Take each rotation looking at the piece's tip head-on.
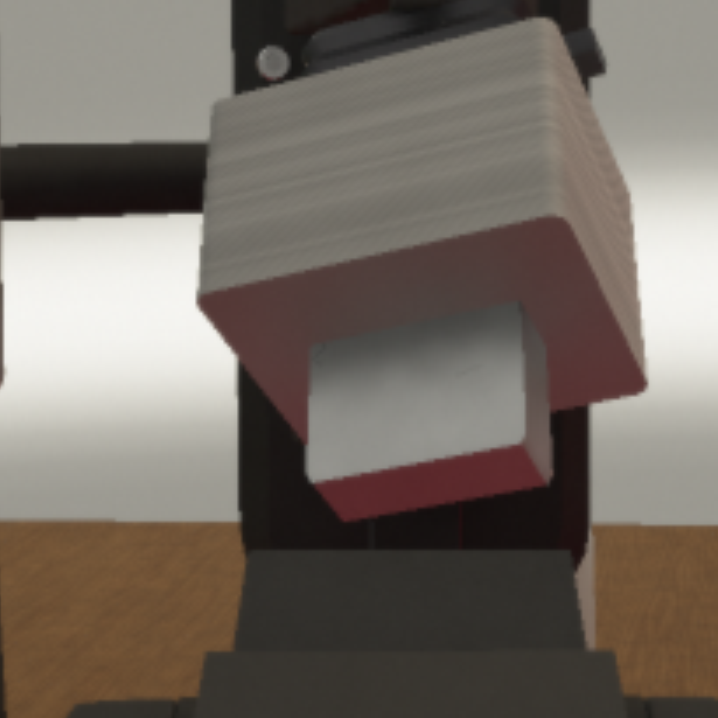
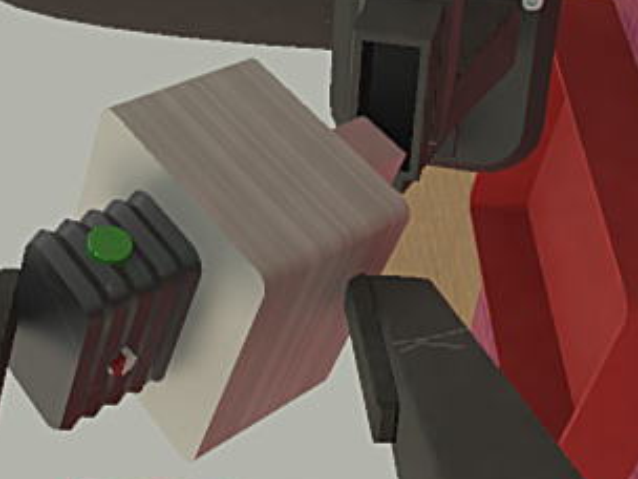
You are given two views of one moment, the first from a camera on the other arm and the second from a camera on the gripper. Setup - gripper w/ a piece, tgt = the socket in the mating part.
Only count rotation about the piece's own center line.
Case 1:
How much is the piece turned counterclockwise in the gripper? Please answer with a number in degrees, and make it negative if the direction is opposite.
+20
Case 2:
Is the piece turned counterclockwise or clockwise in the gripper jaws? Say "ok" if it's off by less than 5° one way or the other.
Counterclockwise
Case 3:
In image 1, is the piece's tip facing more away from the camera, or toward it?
Toward
